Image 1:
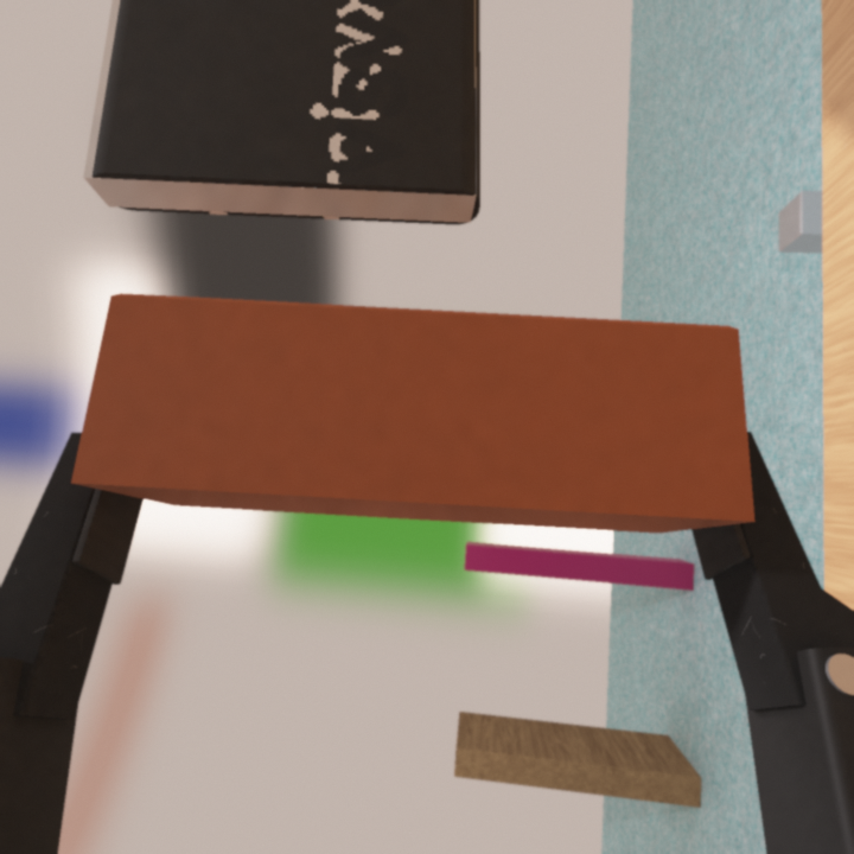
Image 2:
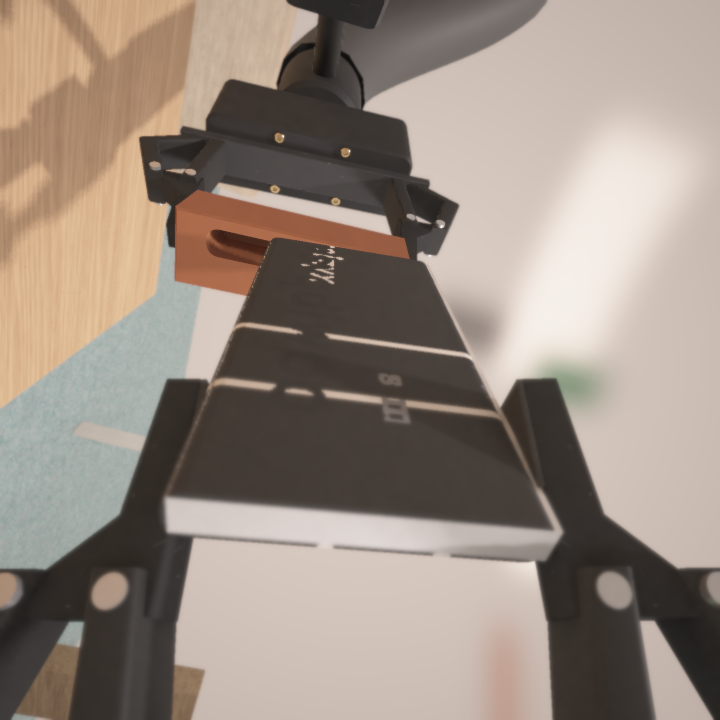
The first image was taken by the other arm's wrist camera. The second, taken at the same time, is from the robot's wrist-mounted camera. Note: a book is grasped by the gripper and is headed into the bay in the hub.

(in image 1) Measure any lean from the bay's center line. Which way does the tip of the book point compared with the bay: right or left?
Right

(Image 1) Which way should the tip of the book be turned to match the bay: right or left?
Left

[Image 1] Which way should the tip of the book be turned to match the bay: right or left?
Left

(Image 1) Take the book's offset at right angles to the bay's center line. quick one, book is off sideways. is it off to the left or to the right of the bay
to the left

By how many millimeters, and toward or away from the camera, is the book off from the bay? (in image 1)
6.8 mm toward the camera.

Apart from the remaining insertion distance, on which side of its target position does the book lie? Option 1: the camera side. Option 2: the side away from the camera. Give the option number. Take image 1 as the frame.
1
